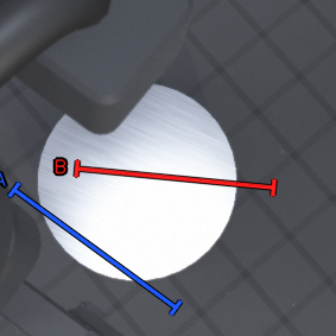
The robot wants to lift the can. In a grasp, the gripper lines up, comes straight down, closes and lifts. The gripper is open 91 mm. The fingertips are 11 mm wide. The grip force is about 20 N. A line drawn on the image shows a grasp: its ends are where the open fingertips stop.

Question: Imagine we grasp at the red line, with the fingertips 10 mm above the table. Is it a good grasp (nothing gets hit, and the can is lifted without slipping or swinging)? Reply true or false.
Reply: false
